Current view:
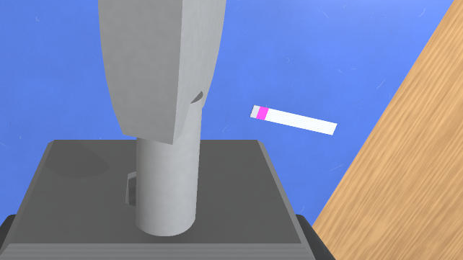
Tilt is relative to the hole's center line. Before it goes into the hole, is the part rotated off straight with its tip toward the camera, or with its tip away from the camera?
It's rotated with its tip toward the camera.
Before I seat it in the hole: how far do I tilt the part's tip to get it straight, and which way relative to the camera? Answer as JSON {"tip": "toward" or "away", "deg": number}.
{"tip": "away", "deg": 2}
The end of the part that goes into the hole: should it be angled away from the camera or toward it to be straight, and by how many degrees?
Away from the camera, 2°
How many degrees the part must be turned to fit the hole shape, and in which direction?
22° counterclockwise
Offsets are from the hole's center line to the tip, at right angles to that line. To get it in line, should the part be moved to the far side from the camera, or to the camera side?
To the far side from the camera, 8 mm.
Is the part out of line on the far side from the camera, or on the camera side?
On the camera side, 8 mm.
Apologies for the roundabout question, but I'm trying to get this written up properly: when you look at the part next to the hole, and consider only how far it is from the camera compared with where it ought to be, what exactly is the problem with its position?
It's too close to the camera
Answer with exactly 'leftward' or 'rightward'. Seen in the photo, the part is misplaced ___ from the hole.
rightward
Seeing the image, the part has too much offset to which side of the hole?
The right
